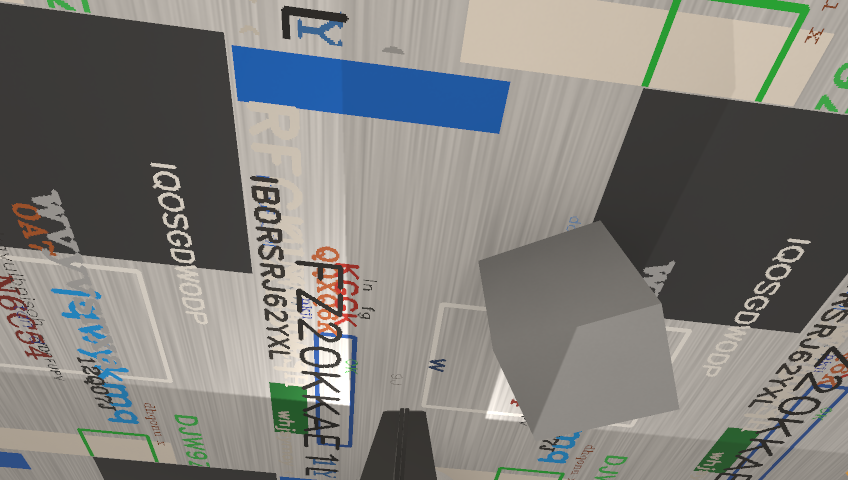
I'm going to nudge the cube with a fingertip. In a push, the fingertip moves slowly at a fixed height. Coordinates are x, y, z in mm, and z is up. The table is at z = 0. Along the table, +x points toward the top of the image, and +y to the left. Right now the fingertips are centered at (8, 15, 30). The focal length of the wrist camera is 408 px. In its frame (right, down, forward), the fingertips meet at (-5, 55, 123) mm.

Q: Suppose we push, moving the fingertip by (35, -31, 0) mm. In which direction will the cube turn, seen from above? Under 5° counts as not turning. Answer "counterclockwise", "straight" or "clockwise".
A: clockwise

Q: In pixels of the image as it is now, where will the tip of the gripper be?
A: (524, 337)

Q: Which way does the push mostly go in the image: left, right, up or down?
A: right

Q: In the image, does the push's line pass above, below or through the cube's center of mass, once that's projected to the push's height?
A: Above it

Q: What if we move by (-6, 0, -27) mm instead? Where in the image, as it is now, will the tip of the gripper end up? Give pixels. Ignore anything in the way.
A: (410, 365)

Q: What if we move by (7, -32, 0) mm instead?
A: (514, 408)

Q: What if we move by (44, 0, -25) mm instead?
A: (407, 252)

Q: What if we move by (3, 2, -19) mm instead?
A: (402, 365)

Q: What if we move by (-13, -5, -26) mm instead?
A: (424, 382)

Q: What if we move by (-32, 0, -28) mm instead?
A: (411, 409)

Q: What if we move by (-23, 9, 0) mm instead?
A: (381, 464)
